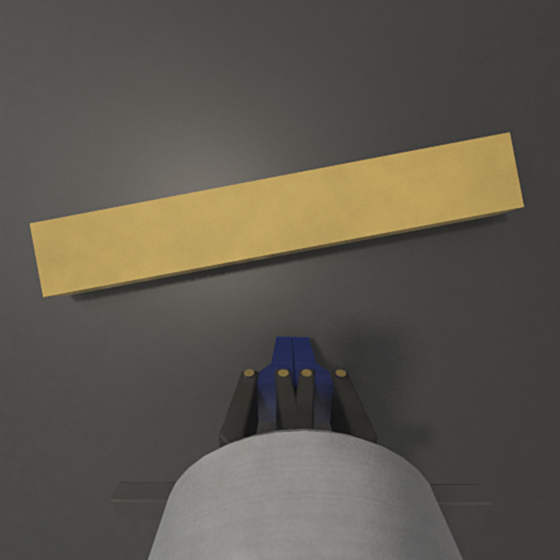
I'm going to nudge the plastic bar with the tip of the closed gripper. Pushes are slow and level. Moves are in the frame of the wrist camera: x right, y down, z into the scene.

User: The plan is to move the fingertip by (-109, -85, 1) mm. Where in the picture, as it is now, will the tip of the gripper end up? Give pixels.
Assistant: (99, 202)

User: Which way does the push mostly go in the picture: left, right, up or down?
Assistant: left

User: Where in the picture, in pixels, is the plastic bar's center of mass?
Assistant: (275, 219)

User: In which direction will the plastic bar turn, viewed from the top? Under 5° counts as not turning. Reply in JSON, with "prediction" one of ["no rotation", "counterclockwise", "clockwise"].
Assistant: {"prediction": "clockwise"}
